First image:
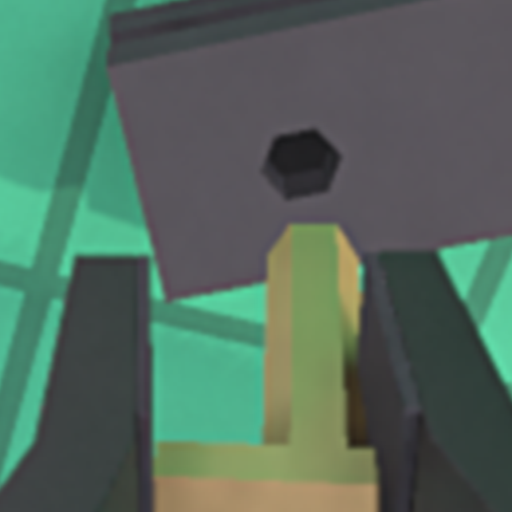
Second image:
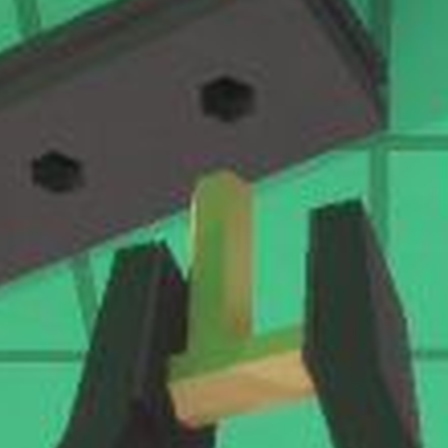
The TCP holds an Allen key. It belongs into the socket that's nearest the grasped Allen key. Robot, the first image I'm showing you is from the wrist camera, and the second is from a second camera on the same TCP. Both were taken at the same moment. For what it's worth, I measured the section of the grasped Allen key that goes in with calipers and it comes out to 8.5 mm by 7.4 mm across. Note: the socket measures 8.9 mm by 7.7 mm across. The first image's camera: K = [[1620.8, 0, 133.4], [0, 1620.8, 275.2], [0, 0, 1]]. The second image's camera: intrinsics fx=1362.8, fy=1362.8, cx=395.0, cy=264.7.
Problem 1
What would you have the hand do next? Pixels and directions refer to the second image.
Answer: Tilt the Allen key's tail end 2° left and 6° away from the camera, pivoting on its tip. Twist it 12° counterclockwise, as seen from its tail end. Move the Allen key 0.6 mm left. Then guide it straight in.

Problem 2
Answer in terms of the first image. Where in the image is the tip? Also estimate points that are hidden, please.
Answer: [312, 254]

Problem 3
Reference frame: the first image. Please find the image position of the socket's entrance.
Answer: [301, 164]

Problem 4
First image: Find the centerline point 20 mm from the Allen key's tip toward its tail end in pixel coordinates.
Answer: [314, 380]

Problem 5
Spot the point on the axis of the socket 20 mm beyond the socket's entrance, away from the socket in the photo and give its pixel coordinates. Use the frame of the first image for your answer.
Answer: [320, 251]

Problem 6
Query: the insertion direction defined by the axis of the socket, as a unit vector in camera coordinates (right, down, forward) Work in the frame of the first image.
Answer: [0.00, -0.48, 0.88]

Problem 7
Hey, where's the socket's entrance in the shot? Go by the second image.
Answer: [227, 100]

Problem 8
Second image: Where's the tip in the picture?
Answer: [222, 193]

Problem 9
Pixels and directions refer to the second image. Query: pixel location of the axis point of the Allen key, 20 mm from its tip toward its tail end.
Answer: [219, 292]

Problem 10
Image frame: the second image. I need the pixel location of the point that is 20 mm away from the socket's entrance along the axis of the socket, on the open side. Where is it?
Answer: [217, 195]

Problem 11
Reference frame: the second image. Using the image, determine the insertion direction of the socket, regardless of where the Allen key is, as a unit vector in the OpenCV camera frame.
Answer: [-0.02, -0.71, 0.70]

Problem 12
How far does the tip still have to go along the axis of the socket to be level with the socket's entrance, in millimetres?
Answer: 20.2 mm

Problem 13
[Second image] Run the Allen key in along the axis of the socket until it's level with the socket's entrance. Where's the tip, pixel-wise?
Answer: [232, 97]

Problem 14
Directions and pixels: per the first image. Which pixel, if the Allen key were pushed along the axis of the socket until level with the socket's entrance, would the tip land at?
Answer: [294, 166]
